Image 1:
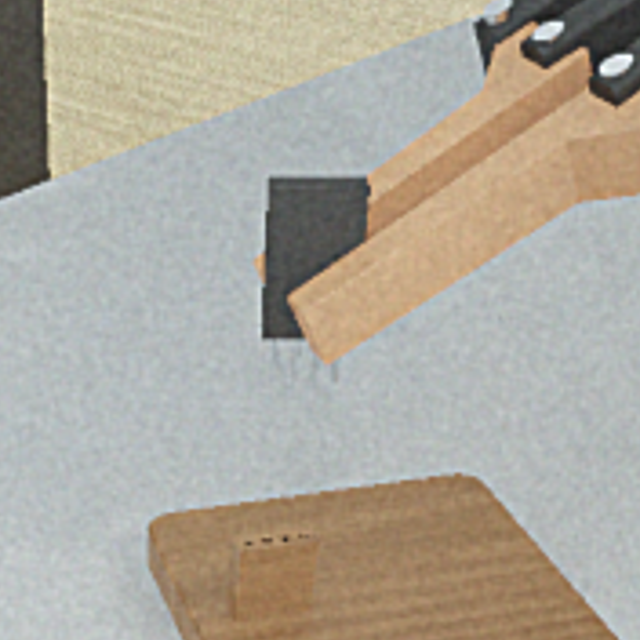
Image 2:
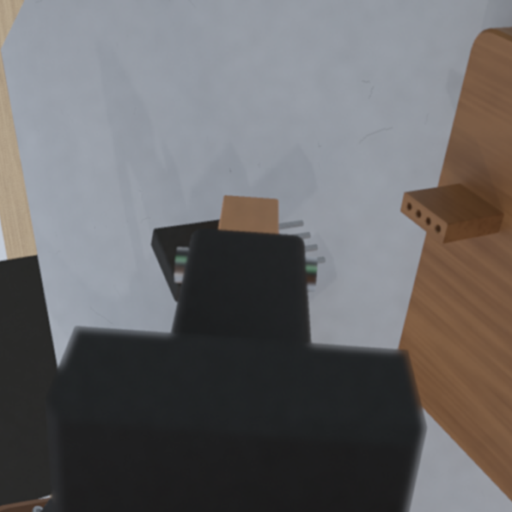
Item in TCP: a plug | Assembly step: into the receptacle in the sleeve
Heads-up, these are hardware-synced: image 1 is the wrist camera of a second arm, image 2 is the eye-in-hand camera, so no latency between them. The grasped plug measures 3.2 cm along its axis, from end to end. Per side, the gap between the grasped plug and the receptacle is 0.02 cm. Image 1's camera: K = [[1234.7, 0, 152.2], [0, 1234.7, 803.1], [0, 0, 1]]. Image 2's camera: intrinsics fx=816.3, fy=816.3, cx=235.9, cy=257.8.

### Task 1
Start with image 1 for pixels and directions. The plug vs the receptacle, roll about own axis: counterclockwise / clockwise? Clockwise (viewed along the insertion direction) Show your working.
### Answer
Across its tip, its midline runs from [268, 383] to [338, 382]
Matched to the receptacle, that would run from [270, 387] to [336, 377]
So it's rolled about 16° clockwise
=> Clockwise

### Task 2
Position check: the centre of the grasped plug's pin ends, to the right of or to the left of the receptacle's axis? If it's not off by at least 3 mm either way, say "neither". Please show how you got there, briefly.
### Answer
Tip at [303, 382], receptacle at [275, 538]
Gap along the axis ≈ 30.1 mm
Pushed straight in, it lands at [286, 535]
Its miss has a component of 11.0 px right
Scale that way ≈ 5.41 px/mm
Offset = 11.0 / 5.41 = 2.0 mm
=> neither

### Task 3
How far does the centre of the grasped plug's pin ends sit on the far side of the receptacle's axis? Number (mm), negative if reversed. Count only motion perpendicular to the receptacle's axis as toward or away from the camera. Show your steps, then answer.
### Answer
Image 1: tip at [303, 382], receptacle at [275, 538]
Image 2: tip at [312, 241], receptacle at [422, 217]
Let g be the gap along the axis, d the offset away from image 1's camera, and s the offset to the right in image 1
s ≈ 2.0 mm
In image 1 it looks 26.0 mm out along the axis: 0.84 g + 0.55 d = 26.0
In image 2 it looks 22.3 mm out along the axis: 0.79 g - 0.52 d - 0.33 s = 22.3
Solving: g = 30.0 mm, d = 1.4 mm
=> 1.4

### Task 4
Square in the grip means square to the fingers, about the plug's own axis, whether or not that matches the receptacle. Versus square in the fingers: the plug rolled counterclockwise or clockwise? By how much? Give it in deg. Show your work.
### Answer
Across its tip, its midline runs from [268, 383] to [338, 382]
Square in the fingers, that would run from [271, 388] to [335, 376]
So it's rolled about 20° clockwise
=> 20° clockwise

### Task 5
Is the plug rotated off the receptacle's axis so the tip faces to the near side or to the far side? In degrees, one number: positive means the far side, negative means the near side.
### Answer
1

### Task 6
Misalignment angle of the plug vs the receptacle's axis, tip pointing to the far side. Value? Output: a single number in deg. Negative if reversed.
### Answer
1

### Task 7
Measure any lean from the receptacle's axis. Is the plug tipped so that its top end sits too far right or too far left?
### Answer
left

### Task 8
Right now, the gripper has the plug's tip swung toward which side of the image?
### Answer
Right
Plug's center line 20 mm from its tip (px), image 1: [312, 263]
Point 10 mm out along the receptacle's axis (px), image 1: [280, 491]
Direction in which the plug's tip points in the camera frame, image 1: [0.02, 0.69, 0.72]
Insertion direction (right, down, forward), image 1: [-0.02, 0.70, 0.71]
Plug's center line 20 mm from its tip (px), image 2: [222, 255]
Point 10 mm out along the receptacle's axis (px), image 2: [385, 223]
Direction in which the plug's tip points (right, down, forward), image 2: [0.91, -0.15, 0.39]
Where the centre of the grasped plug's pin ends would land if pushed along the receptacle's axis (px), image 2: [430, 220]
